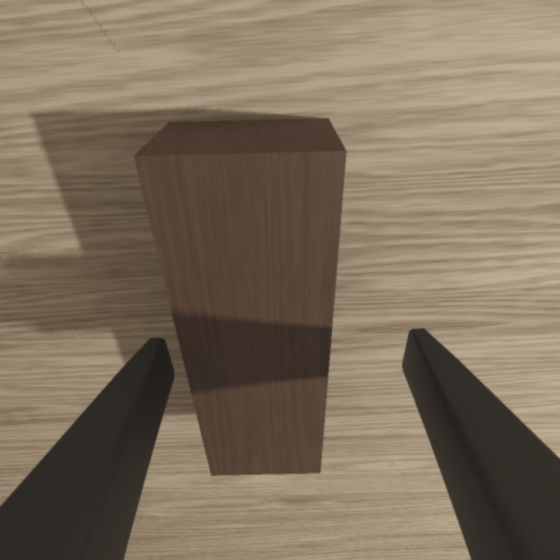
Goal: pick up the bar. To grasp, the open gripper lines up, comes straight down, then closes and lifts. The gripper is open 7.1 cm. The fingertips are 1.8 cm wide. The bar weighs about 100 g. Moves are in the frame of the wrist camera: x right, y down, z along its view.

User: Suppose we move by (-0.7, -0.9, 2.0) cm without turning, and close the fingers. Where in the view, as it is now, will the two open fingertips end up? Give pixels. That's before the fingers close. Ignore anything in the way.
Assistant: (168, 318) and (367, 311)

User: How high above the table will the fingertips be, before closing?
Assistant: 0.8 cm

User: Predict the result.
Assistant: It's held firmly, and lifts cleanly.

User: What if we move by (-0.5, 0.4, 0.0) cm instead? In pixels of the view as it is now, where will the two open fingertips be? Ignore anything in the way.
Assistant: (153, 367) and (388, 359)
